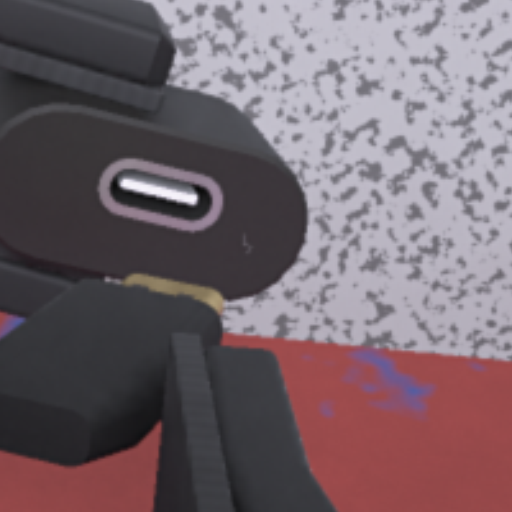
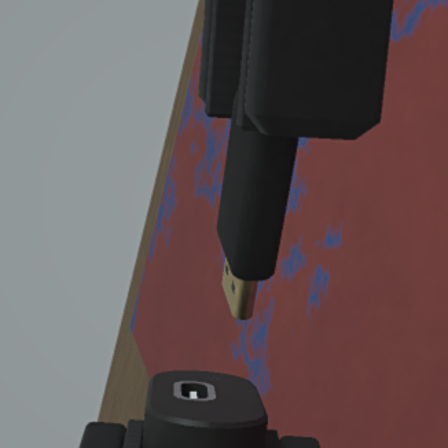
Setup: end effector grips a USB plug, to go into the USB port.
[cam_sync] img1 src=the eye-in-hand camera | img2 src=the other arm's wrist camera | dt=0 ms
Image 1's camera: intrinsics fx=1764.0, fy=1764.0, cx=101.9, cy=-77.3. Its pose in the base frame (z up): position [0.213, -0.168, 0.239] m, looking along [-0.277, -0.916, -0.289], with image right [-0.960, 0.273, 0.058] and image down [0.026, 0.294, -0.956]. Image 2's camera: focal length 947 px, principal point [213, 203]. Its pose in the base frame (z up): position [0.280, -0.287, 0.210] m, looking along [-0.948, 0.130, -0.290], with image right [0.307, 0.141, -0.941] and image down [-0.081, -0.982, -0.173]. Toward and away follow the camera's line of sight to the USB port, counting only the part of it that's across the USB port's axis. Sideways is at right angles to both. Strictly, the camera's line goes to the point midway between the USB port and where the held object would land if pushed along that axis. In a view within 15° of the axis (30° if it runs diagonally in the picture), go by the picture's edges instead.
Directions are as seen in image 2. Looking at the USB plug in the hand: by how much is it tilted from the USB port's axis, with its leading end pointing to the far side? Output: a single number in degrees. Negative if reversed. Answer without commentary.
30
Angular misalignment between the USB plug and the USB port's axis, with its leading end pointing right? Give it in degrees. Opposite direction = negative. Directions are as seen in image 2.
-3
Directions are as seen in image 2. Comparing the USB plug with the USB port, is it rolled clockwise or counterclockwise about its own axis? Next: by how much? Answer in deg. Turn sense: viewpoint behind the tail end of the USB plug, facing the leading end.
12° counterclockwise
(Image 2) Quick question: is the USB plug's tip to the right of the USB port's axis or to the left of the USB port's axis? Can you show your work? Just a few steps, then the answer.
Leading end at [236, 300], USB port at [194, 390]
Gap along the axis ≈ 11.3 mm
Pushed straight in, it lands at [229, 393]
Its miss has a component of 35.1 px right
Scale that way ≈ 8.22 px/mm
Offset = 35.1 / 8.22 = 4.3 mm
Answer: Right
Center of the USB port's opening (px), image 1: [161, 194]
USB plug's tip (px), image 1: [174, 296]
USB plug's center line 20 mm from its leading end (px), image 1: [84, 375]
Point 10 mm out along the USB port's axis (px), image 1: [186, 238]
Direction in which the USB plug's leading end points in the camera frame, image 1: [0.34, -0.07, 0.94]
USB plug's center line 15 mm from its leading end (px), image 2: [253, 194]
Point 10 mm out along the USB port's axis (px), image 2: [200, 308]
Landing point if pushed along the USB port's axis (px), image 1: [146, 242]
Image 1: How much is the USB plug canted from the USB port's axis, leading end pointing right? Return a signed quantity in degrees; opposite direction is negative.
22
